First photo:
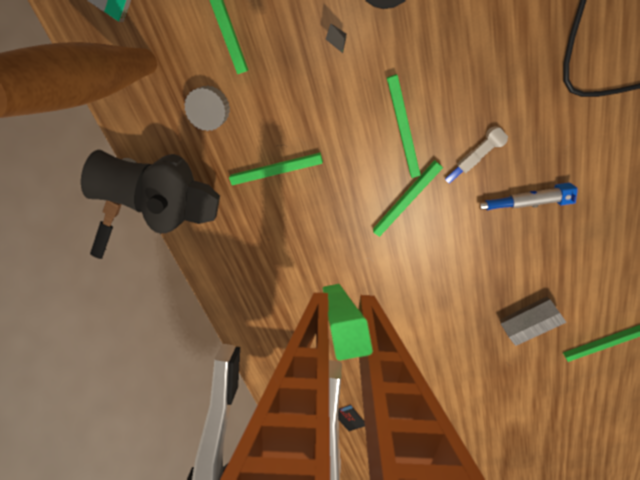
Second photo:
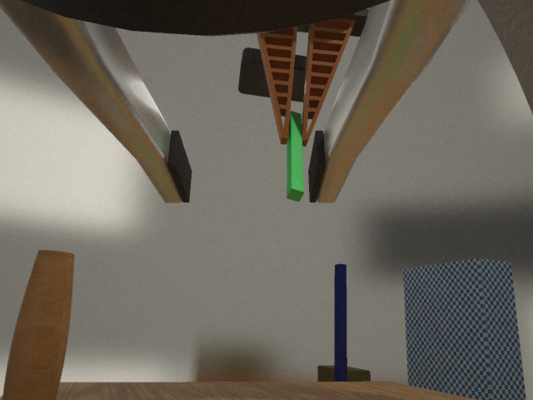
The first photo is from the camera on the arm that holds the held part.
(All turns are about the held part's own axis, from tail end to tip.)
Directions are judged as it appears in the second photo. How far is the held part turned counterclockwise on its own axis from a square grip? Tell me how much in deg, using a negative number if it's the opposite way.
-14

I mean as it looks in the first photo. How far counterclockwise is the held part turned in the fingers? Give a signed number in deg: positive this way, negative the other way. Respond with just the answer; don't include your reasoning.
14

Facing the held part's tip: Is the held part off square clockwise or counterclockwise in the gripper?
clockwise

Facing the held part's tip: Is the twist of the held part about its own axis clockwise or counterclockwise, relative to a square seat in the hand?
clockwise

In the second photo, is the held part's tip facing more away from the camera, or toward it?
toward
